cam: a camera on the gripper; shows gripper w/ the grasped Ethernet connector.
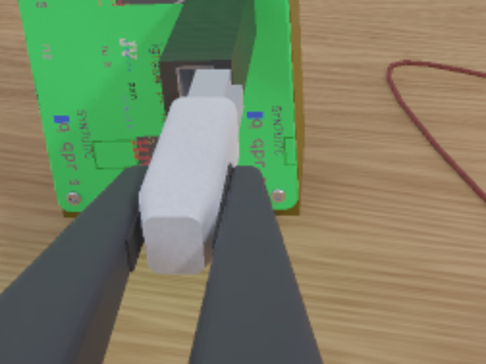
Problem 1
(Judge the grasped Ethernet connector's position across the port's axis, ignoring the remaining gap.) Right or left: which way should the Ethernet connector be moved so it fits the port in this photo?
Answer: left

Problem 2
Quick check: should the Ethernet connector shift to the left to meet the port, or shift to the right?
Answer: It should shift to the left.

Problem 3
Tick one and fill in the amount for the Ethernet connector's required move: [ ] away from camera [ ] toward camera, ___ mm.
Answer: Away from camera, 3.1 mm

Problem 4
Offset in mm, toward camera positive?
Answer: 3.1 mm

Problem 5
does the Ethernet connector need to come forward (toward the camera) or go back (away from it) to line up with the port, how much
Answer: back, 3.1 mm
